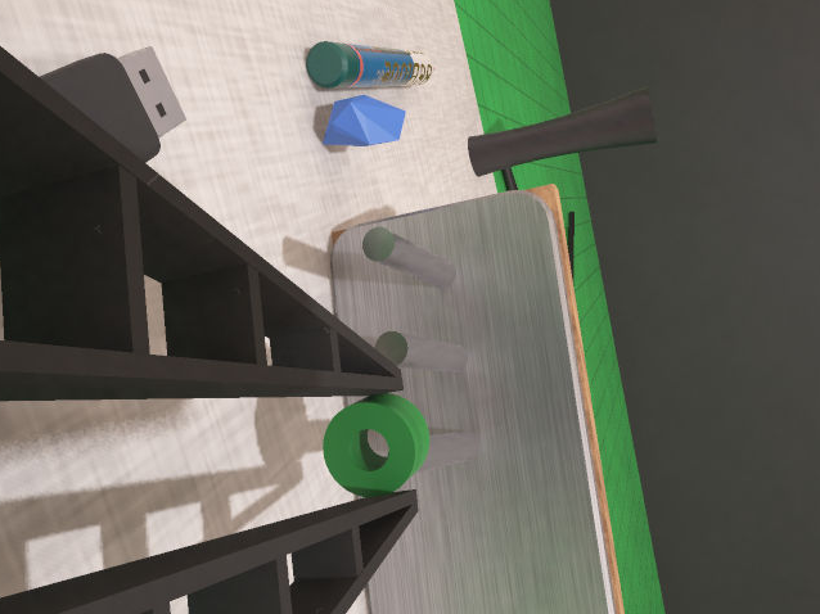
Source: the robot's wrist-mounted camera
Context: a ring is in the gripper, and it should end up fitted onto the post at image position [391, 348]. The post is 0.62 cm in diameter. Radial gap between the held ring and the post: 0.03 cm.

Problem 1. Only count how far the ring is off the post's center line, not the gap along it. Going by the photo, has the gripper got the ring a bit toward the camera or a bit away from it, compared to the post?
A bit toward the camera, 0.8 mm.

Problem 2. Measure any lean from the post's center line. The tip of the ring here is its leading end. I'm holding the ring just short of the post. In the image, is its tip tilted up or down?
Up

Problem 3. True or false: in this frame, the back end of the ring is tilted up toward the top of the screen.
False

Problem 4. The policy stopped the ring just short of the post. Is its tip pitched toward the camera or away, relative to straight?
Its tip is pitched away from the camera.

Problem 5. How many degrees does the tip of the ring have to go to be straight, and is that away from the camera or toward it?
5°, toward the camera

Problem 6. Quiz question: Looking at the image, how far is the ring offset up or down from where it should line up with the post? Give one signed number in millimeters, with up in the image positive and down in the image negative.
-15.1 mm

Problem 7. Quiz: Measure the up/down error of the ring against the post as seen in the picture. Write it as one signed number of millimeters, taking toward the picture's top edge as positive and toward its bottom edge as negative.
-15.1 mm

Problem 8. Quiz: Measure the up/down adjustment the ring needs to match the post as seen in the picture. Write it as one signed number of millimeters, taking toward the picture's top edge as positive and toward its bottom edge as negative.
+15.1 mm
